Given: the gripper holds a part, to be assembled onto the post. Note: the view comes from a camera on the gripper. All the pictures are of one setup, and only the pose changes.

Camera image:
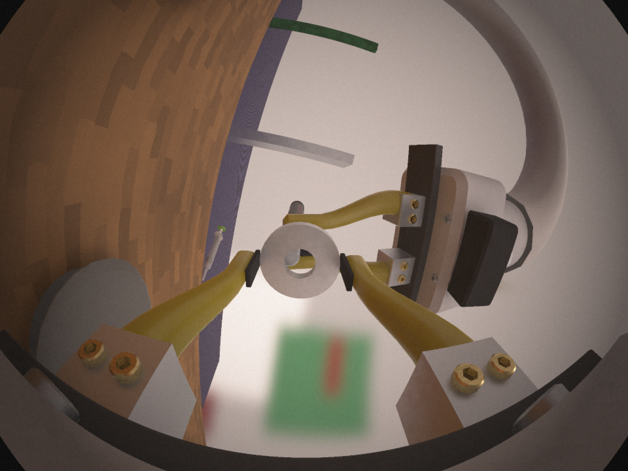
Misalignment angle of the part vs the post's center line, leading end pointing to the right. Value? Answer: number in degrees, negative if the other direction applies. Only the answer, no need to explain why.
3
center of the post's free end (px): [288, 257]
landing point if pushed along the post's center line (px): [300, 258]
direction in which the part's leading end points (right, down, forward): [0.01, -0.28, 0.96]

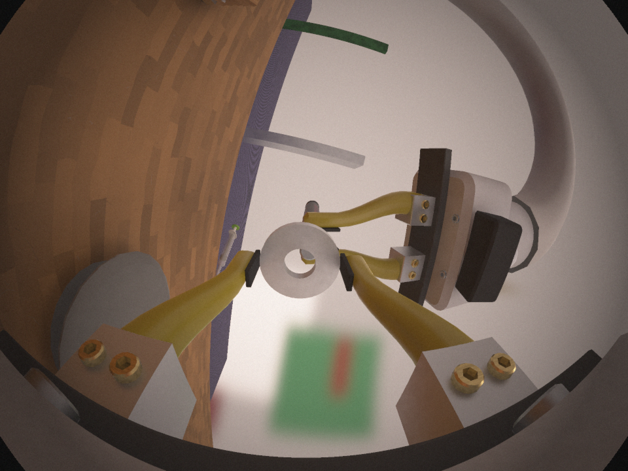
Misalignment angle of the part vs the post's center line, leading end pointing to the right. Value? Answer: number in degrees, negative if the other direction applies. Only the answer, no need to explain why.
-3
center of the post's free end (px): [309, 251]
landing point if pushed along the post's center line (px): [301, 251]
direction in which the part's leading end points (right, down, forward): [-0.04, -0.29, 0.96]

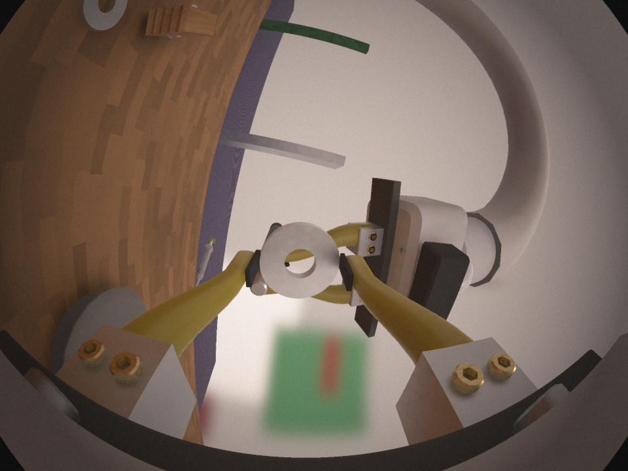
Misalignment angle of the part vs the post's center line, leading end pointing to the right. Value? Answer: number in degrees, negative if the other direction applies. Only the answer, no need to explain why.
-5
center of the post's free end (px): [258, 289]
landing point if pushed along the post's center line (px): [298, 246]
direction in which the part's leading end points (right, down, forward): [-0.16, -0.29, 0.94]
